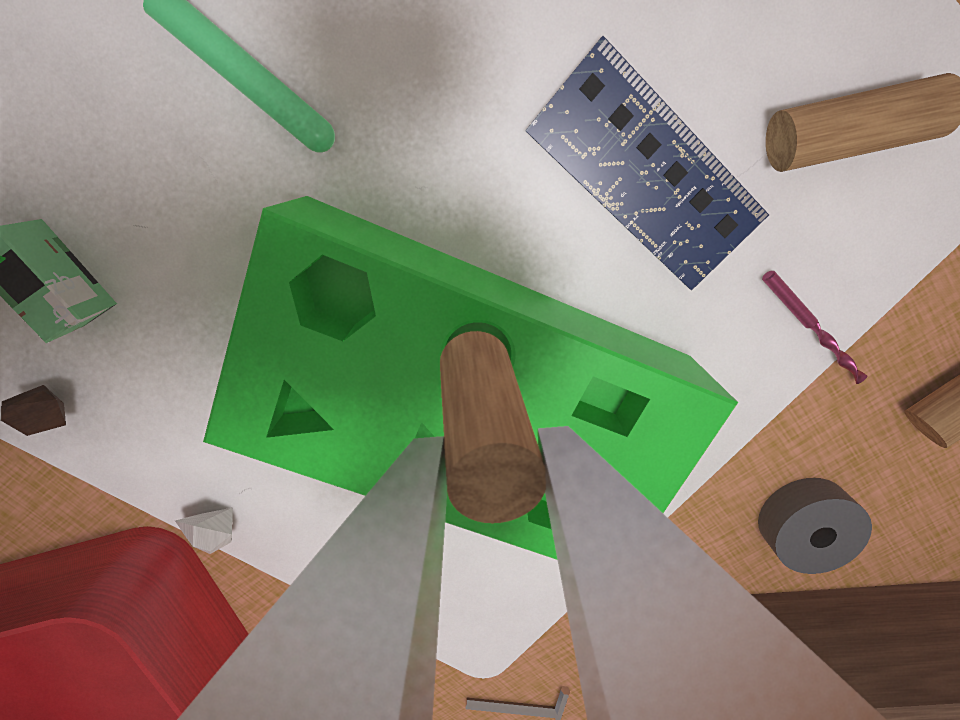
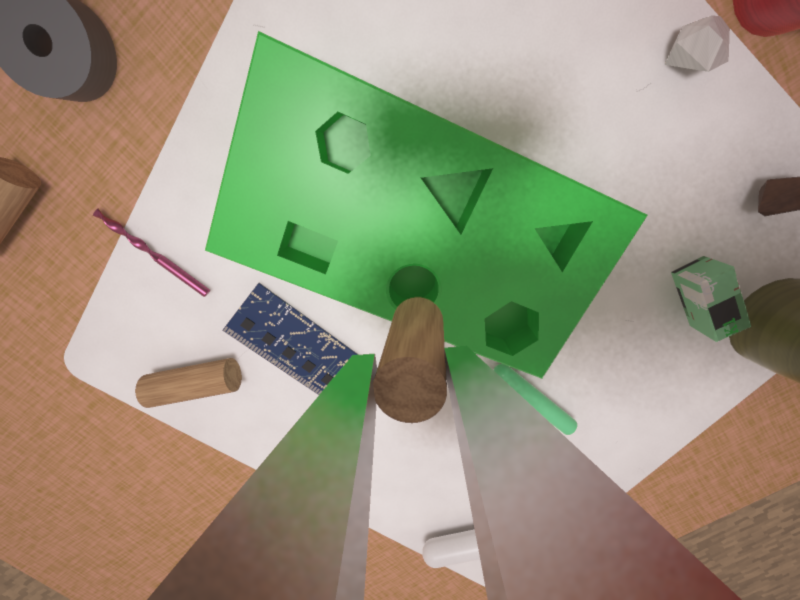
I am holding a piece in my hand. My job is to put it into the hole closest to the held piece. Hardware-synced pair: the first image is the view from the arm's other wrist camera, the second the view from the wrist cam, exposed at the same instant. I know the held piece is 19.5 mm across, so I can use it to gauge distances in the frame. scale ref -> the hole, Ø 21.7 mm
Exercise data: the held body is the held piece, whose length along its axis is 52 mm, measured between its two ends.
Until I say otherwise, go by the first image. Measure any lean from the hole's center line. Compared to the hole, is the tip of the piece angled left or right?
Left.

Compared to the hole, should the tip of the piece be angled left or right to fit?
Right.

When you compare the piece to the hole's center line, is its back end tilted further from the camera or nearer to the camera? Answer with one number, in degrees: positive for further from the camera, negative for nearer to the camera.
4

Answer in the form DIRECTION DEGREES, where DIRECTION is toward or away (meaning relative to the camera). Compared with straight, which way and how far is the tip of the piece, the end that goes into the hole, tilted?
toward 4

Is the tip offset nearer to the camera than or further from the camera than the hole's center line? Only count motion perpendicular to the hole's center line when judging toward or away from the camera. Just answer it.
nearer
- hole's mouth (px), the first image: x=477, y=355
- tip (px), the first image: x=474, y=363
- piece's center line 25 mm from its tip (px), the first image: x=483, y=410
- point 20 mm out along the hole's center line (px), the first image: x=478, y=381
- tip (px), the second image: x=418, y=321
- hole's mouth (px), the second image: x=413, y=290
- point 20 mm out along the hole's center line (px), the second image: x=415, y=308
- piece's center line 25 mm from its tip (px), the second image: x=414, y=347
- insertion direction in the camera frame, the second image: [0.00, -0.36, 0.93]
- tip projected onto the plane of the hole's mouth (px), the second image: x=416, y=302
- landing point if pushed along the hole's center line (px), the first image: x=474, y=339

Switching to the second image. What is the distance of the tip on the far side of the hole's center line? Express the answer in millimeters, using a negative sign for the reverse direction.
5.7

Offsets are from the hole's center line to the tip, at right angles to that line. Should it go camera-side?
Yes.
